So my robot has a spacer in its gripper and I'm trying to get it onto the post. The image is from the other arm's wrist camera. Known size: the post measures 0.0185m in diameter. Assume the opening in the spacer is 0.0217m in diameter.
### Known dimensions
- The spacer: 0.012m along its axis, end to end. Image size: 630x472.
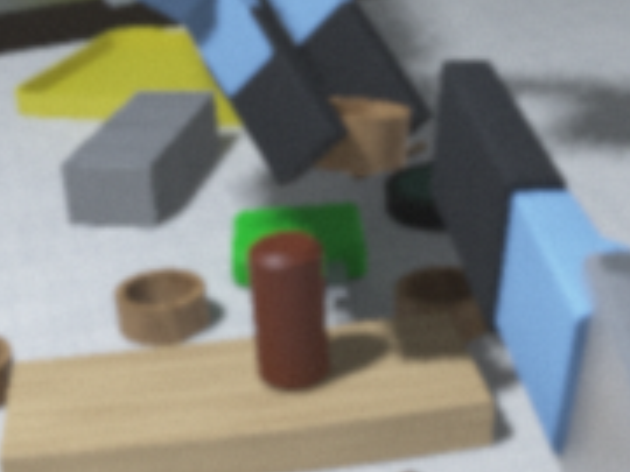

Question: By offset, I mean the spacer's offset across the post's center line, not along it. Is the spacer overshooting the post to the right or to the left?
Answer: right
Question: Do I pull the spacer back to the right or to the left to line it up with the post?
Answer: left
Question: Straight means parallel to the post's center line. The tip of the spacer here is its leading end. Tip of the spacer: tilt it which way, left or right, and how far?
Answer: 7° to the right
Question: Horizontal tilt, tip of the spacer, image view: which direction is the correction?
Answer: Right
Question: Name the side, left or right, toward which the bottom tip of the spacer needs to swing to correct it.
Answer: right
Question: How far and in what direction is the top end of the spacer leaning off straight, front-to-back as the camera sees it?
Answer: 9° away from the camera
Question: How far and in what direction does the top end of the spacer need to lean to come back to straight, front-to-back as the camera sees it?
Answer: 9° toward the camera
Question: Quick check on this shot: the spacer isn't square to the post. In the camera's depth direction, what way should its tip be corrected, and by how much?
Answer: Away from the camera, 9°
